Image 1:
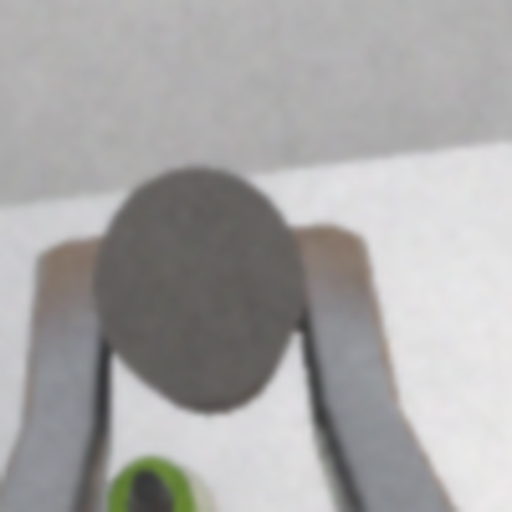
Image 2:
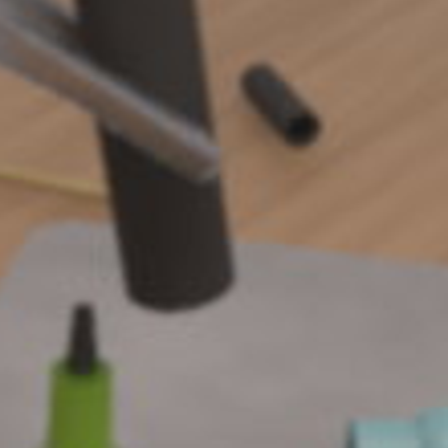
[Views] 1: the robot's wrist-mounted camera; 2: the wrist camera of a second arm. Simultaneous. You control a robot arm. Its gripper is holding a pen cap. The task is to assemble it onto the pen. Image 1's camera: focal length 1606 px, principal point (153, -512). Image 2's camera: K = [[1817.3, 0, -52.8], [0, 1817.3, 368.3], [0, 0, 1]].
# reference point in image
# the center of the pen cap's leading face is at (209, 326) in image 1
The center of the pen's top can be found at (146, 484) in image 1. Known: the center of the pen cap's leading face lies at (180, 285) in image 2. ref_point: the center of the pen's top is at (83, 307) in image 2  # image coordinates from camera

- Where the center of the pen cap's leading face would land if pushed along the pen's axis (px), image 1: (210, 343)
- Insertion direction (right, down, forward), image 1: [0.04, 0.67, 0.74]

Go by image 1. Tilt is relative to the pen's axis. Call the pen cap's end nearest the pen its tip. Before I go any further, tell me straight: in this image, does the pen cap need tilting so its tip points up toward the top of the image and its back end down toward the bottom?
No

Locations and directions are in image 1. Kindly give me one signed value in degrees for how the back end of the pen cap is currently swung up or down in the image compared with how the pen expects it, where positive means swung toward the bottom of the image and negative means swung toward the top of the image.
+11.1°
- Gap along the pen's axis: 5.2 mm
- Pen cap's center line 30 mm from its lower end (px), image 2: (142, 46)
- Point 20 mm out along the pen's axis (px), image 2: (88, 154)
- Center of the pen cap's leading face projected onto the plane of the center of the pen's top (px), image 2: (178, 324)

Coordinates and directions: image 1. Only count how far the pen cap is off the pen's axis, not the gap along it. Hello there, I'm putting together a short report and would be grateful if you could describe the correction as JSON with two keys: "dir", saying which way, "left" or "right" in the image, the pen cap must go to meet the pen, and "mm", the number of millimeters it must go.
{"dir": "left", "mm": 5.4}

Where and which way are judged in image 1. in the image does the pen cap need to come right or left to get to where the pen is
left

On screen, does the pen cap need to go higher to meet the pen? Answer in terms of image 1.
No

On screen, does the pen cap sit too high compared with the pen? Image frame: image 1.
Yes
